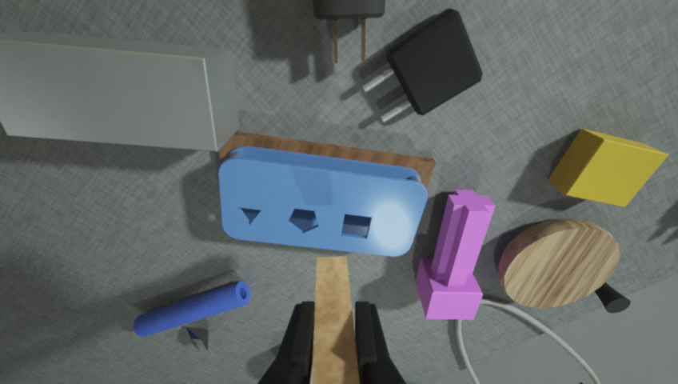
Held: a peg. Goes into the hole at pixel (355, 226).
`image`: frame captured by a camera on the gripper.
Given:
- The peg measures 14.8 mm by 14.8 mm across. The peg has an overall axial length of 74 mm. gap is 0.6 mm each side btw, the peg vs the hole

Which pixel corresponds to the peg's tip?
x=332, y=268

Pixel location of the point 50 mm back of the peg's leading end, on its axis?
x=334, y=360

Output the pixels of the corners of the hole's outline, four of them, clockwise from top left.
x=344, y=214, x=371, y=217, x=366, y=238, x=340, y=235

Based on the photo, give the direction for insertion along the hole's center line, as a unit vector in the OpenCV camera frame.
[-0.01, -0.51, 0.86]

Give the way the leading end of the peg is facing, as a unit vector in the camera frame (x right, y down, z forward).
[-0.05, -0.44, 0.89]

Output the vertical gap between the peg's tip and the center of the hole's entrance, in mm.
32.2 mm

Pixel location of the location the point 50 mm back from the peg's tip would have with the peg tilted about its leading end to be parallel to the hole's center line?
x=328, y=367

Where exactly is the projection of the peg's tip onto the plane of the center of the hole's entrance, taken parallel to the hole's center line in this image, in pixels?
x=333, y=229

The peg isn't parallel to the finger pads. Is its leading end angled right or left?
Left

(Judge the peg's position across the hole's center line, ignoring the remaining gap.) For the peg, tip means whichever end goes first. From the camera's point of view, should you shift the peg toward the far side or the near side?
The near side

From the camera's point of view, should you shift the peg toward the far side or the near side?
The near side

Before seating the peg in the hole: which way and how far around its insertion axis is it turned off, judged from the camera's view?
counterclockwise 8.5°

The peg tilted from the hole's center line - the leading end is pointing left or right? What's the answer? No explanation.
Left

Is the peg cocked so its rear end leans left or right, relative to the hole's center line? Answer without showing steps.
Right

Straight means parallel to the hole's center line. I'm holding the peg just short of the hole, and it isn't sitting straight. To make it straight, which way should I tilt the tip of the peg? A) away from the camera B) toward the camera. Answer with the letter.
B

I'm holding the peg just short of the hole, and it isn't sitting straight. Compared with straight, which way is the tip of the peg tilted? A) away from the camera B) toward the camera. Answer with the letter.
A
